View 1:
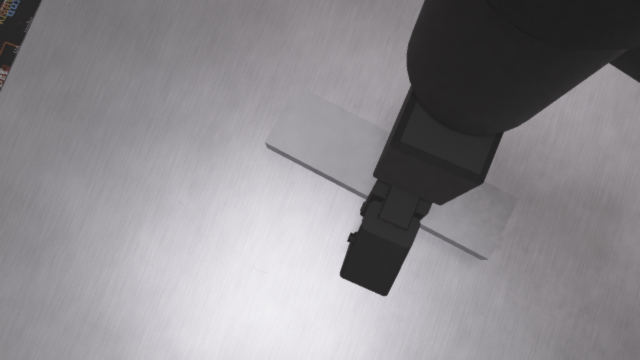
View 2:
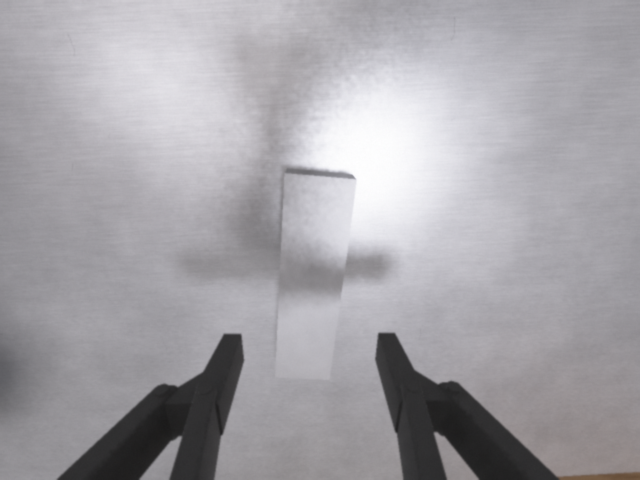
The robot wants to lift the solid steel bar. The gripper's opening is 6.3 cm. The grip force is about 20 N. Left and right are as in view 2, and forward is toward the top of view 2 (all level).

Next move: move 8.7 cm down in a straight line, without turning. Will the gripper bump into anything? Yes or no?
Yes
